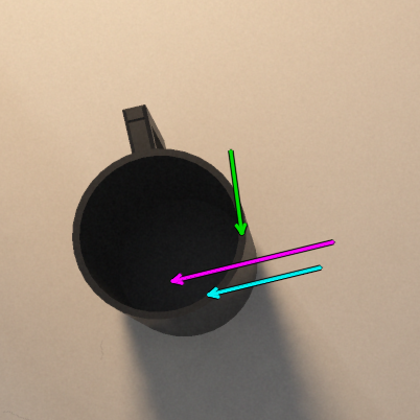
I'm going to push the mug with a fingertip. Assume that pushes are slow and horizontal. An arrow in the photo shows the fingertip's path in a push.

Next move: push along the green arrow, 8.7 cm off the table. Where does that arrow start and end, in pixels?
From (230, 151) to (241, 233)

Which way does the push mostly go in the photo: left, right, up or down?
down

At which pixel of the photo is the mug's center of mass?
(173, 242)

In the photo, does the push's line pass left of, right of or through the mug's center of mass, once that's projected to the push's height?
Right of it

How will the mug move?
It slides, and turns clockwise by about 35° (seen from above).
